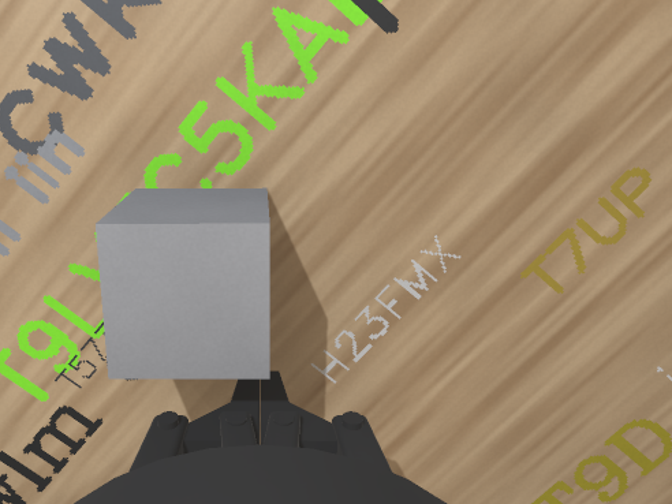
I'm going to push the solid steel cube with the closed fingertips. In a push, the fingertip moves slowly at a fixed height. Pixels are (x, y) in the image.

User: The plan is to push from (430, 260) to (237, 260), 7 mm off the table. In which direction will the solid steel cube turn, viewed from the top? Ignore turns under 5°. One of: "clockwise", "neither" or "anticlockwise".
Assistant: neither
